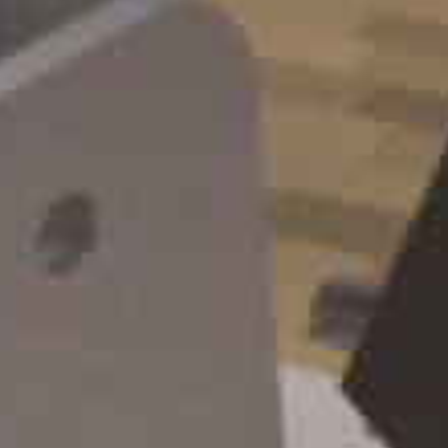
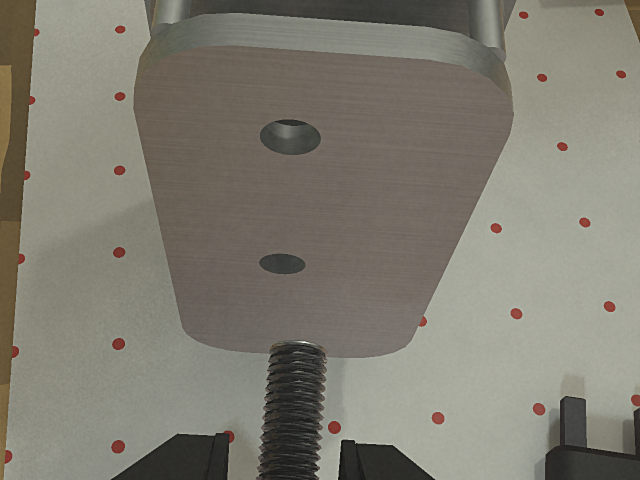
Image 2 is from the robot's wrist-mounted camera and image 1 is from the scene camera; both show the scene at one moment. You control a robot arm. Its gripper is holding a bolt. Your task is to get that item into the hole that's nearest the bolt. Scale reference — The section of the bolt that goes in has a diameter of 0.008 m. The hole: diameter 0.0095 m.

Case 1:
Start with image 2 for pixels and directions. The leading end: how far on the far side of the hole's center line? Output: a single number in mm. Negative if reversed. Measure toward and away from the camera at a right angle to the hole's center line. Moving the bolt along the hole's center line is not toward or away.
-2
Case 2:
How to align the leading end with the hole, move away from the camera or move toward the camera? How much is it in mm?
away, 2 mm
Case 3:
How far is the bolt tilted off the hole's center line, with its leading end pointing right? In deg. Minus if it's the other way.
2
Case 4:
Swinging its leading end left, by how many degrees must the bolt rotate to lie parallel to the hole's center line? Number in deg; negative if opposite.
2
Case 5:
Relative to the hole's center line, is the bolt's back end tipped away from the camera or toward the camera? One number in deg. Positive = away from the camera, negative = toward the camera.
1
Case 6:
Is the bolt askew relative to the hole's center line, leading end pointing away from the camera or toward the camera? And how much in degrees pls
toward, 1°
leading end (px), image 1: (330, 305)
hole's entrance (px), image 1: (66, 234)
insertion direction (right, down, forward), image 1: [-0.79, -0.32, 0.52]
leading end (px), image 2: (298, 349)
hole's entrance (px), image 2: (290, 137)
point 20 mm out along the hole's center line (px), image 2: (283, 252)
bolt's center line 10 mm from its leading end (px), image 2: (292, 423)
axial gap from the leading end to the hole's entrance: 35 mm
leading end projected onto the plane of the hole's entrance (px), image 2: (309, 132)
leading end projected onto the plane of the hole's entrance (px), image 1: (82, 209)
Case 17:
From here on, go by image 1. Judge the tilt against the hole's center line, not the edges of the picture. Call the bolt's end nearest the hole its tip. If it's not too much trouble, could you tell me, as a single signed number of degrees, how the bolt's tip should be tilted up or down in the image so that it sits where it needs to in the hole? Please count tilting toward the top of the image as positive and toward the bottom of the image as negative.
-2°
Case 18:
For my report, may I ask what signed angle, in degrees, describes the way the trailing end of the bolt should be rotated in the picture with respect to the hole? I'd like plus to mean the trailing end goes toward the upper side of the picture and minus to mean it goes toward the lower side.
+2°
